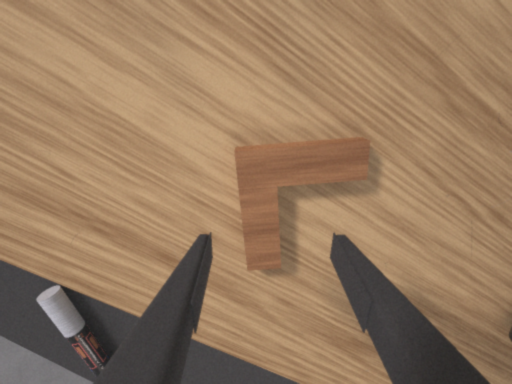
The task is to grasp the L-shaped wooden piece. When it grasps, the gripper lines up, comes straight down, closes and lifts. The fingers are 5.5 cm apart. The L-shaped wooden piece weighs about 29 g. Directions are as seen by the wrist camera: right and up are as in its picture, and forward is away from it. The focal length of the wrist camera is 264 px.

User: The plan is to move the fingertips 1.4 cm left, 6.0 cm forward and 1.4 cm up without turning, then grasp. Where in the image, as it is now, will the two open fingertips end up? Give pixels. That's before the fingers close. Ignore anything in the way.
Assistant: (205, 206) and (285, 207)

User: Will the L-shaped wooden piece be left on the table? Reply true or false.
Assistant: false
